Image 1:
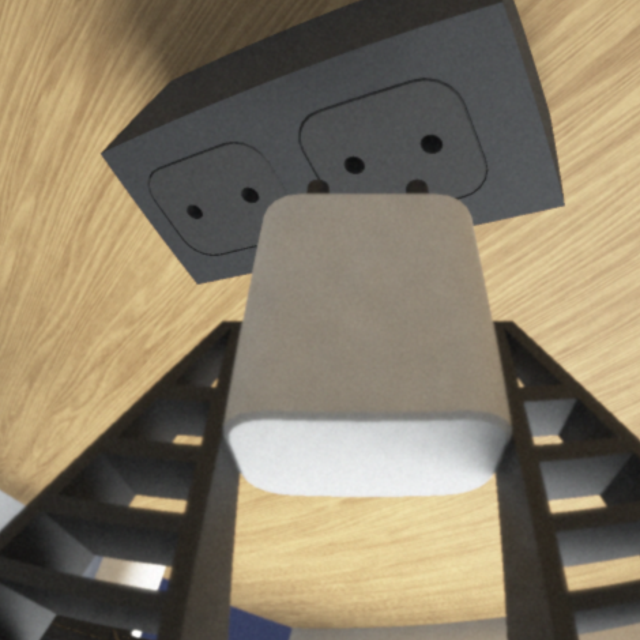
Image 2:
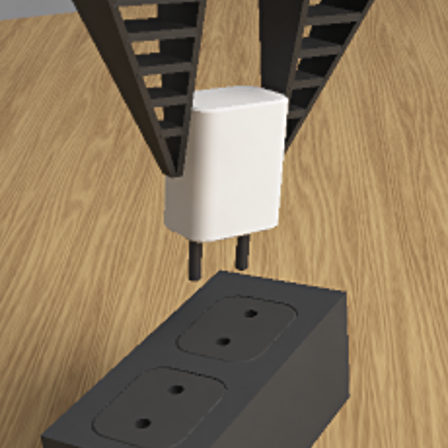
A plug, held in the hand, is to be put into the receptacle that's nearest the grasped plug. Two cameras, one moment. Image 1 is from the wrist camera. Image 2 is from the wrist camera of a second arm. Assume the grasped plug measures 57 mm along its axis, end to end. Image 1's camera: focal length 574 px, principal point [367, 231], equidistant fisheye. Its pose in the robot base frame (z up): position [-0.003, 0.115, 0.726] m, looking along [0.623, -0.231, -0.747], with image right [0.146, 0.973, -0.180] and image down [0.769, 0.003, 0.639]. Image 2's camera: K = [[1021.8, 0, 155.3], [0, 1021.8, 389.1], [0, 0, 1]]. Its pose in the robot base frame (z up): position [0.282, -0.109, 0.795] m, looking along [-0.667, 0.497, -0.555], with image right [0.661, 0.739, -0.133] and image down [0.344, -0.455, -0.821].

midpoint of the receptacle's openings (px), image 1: [392, 154]
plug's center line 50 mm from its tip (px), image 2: [226, 121]

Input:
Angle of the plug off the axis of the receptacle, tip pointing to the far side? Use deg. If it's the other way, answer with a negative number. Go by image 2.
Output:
-5

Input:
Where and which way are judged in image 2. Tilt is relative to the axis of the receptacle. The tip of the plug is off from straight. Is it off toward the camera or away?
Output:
toward
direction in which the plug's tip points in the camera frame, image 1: [0.00, -0.66, 0.76]
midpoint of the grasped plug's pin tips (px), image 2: [218, 274]
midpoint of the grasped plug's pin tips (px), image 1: [367, 186]
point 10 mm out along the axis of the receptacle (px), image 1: [385, 180]
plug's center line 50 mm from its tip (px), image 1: [367, 414]
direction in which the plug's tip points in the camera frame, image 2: [-0.02, 0.88, 0.48]

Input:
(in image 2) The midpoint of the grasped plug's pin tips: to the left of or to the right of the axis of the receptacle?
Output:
left
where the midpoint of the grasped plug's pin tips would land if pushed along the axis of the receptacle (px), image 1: [383, 136]
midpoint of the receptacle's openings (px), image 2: [236, 327]

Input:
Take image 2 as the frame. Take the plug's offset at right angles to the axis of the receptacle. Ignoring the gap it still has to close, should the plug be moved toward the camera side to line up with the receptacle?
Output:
Yes

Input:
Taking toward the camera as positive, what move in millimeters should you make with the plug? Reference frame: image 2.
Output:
2.8 mm
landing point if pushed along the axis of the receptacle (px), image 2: [223, 324]
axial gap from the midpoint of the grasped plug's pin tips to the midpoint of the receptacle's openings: 19.3 mm

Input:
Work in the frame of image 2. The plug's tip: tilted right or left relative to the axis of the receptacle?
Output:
left

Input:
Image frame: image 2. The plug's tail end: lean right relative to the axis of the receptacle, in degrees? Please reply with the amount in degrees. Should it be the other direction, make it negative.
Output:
9

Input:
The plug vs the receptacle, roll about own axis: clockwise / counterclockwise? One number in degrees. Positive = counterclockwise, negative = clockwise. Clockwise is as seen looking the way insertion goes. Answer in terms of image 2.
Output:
-24

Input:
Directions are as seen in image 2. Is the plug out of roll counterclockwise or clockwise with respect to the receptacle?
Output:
clockwise

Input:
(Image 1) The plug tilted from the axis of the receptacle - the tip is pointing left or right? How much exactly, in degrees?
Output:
left, 10°

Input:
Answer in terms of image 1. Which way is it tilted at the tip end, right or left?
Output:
left

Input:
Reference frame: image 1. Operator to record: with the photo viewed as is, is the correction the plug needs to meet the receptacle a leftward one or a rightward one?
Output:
Rightward

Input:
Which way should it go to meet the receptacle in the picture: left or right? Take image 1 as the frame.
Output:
Right
